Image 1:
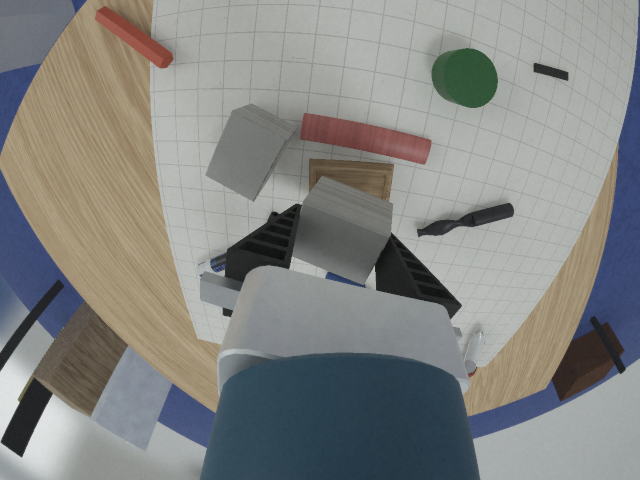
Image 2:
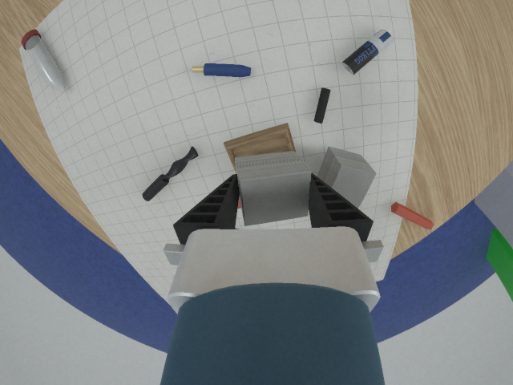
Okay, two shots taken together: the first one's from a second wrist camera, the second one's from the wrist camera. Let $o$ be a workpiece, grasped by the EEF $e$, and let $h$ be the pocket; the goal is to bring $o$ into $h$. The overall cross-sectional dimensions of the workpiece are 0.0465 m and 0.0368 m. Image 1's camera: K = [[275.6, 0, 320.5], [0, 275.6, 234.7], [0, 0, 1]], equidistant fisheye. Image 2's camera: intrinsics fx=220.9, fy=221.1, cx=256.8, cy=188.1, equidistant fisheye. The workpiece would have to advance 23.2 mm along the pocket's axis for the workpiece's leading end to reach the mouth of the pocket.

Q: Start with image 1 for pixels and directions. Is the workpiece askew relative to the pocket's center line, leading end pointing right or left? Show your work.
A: Leading end at (348, 213)
30 mm back along its center line: (338, 238)
If it were straight, that would be at (348, 239)
The difference has a component of 10.2 px left
At about 1.83 px/mm, that's 10.2 / 1.83 = 5.6 mm
Its tail end leans asin(5.6 / 30) = 11° that way, so its leading end points right
So: right
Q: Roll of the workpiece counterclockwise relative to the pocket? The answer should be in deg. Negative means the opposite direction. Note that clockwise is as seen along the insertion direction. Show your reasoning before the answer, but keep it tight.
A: Across its leading end, its midline runs from (315, 200) to (380, 226)
Matched to the pocket, that would run from (314, 208) to (383, 218)
So it's rolled about 15° clockwise
So: -15
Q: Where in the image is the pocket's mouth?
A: (349, 198)
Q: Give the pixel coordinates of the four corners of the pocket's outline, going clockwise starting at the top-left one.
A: (316, 171), (386, 175), (379, 224), (315, 220)
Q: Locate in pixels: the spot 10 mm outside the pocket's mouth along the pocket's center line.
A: (349, 205)
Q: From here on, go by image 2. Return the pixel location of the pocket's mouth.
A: (263, 161)
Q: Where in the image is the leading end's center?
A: (265, 174)
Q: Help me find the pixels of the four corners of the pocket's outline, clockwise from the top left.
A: (230, 150), (284, 134), (295, 172), (245, 185)
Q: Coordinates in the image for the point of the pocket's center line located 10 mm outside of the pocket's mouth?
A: (263, 166)
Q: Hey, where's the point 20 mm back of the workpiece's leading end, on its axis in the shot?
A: (271, 186)
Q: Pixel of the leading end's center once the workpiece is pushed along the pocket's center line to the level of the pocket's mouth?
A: (265, 161)
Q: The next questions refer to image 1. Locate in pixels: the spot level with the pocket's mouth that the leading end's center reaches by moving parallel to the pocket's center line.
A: (348, 197)
